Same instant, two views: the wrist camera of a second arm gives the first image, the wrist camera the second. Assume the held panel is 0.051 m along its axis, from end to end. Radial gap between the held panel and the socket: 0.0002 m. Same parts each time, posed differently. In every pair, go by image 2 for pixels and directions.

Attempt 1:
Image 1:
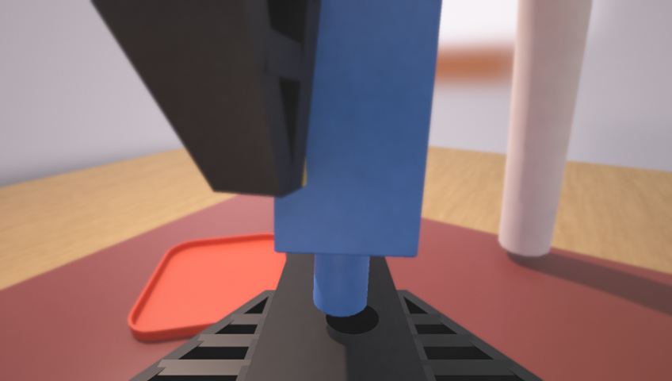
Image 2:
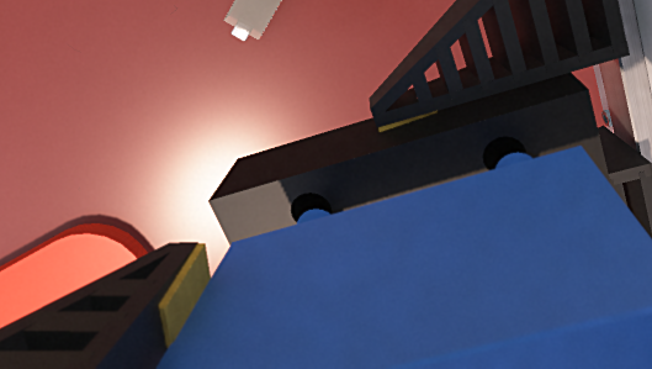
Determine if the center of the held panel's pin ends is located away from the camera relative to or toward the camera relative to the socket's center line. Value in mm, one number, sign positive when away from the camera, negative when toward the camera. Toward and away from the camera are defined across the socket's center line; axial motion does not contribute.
2
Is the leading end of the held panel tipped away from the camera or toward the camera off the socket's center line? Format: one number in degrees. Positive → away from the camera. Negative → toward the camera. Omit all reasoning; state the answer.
2
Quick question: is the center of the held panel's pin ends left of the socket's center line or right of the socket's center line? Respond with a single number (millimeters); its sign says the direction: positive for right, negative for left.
2
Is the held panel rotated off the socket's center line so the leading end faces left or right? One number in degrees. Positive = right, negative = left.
1
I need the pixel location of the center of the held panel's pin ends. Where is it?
x=414, y=199
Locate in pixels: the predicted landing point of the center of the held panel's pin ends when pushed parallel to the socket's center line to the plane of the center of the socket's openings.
x=414, y=191

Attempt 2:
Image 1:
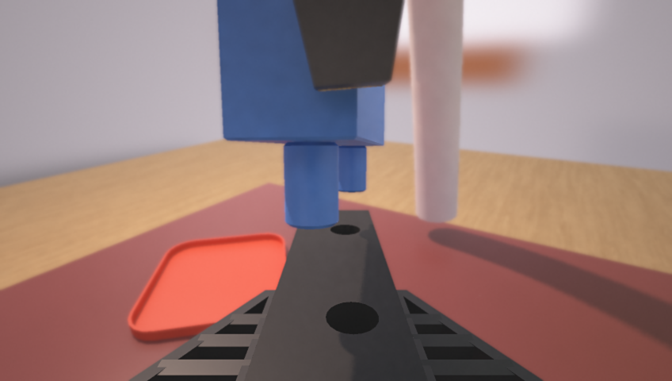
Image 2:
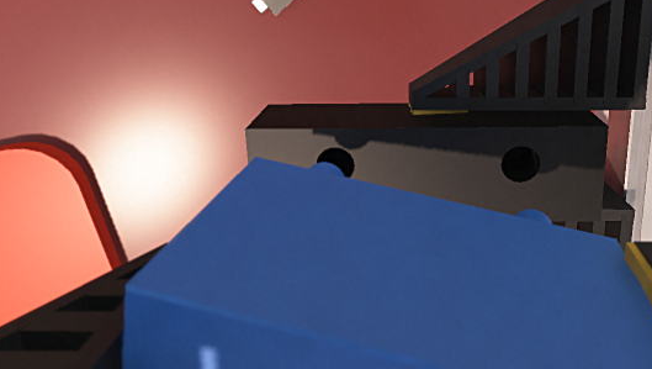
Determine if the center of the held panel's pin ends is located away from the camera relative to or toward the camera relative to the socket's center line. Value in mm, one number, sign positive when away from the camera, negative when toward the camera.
2
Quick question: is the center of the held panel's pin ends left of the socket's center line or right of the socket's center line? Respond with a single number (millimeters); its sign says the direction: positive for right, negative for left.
-1
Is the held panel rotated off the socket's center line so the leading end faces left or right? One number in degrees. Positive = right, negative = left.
6
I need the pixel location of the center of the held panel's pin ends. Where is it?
x=426, y=203
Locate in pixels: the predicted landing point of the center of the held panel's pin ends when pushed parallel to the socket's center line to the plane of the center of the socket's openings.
x=424, y=174

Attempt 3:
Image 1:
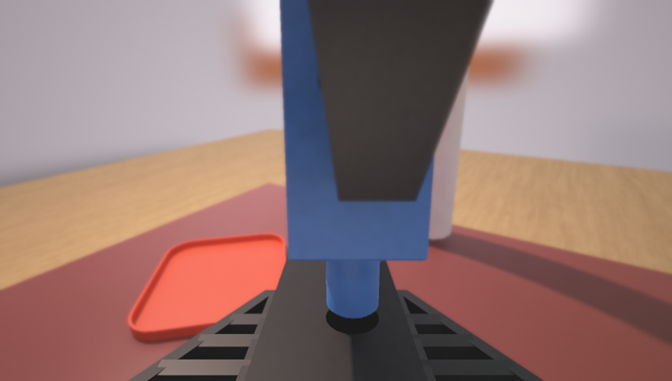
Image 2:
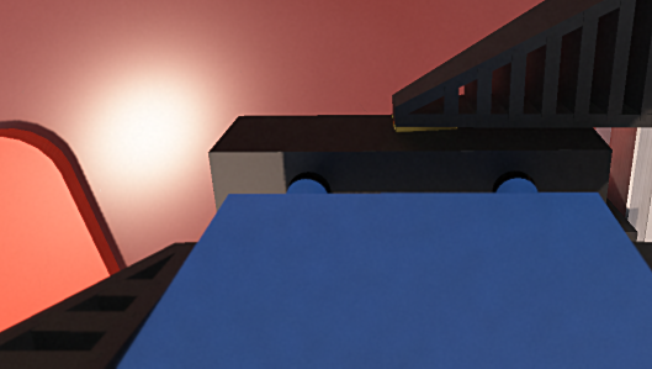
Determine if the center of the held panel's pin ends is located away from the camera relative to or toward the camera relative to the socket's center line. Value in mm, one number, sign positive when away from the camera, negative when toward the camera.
0
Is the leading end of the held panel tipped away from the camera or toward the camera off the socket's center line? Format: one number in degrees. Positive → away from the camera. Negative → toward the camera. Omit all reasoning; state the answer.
0
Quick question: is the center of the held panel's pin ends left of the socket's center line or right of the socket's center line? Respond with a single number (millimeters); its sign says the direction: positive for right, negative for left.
0
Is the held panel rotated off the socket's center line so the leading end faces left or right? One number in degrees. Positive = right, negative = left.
0
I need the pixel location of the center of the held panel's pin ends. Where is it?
x=411, y=196
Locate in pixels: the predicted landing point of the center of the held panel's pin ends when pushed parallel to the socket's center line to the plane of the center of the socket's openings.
x=411, y=190

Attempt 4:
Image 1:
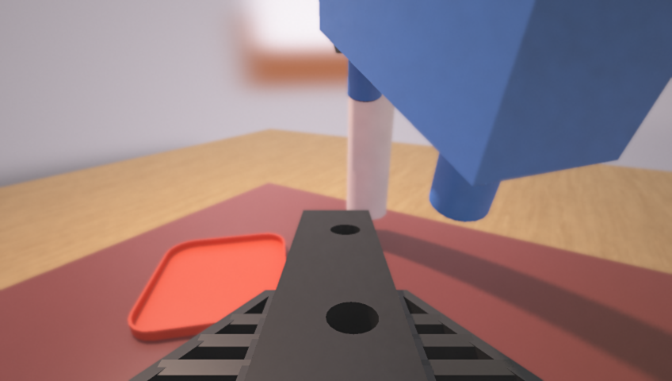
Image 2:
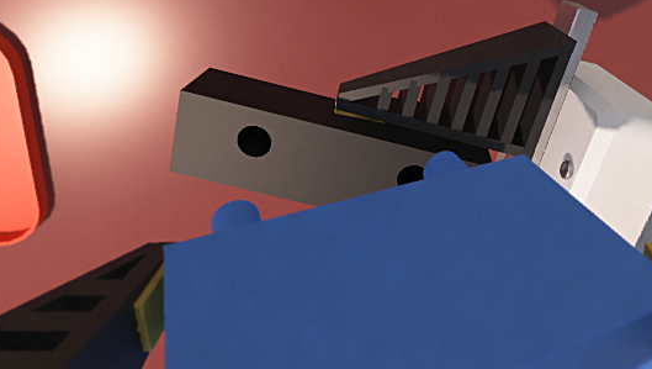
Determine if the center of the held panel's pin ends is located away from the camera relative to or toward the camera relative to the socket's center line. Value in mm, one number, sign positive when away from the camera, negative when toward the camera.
-10
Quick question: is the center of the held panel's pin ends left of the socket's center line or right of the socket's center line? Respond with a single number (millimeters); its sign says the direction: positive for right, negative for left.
4
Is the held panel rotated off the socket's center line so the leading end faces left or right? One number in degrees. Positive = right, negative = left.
-25
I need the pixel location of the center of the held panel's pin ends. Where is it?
x=345, y=190
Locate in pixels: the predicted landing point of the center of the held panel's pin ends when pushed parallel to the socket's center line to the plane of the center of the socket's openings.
x=359, y=131

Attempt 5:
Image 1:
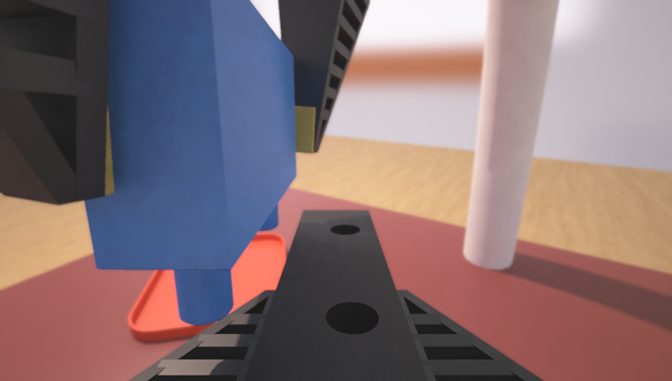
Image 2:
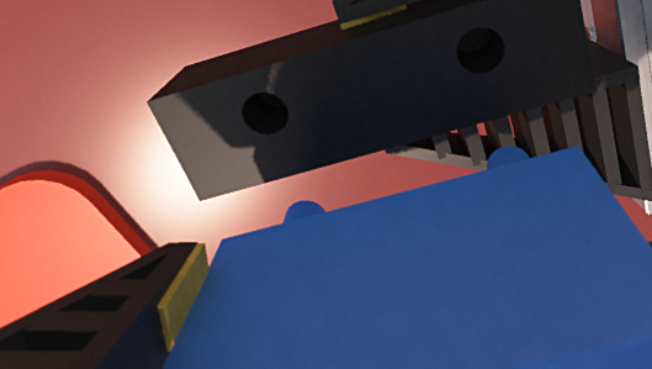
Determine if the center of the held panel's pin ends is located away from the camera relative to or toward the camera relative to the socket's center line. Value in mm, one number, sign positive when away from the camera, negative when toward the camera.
24
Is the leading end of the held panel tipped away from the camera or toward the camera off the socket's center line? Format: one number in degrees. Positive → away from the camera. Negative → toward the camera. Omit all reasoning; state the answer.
0
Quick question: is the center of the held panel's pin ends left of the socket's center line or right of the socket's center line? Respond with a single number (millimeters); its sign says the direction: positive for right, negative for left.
7
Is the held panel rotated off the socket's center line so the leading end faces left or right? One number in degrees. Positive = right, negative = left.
0
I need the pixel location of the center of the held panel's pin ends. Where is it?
x=405, y=190
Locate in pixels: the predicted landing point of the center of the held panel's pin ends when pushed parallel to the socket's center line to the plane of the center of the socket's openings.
x=405, y=188
